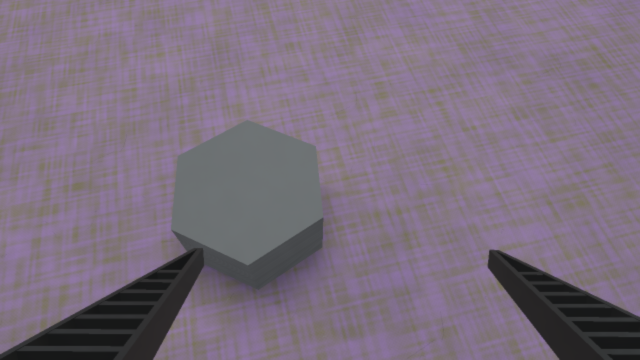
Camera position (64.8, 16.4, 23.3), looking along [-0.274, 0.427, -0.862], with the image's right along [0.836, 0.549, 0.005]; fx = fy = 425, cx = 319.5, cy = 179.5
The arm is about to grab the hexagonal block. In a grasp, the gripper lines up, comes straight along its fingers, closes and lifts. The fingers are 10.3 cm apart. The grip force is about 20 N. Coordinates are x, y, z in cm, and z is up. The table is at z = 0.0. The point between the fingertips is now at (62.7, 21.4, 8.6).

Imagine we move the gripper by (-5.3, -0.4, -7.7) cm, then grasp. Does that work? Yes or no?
No
